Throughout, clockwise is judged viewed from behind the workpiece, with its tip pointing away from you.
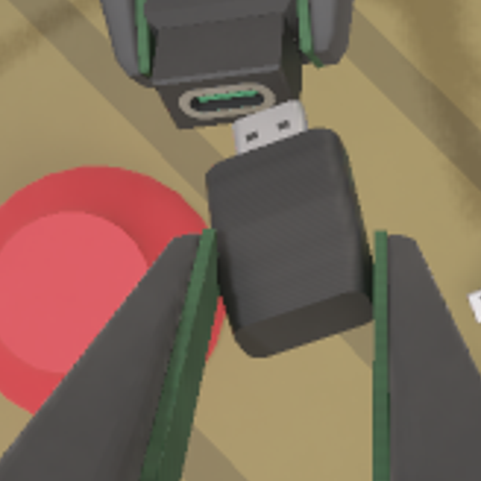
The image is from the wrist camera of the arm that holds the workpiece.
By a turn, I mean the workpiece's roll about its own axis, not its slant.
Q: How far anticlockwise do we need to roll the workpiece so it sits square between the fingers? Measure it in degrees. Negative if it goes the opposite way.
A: -17
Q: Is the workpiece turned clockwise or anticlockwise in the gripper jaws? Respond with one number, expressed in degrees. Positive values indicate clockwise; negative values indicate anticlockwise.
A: -17
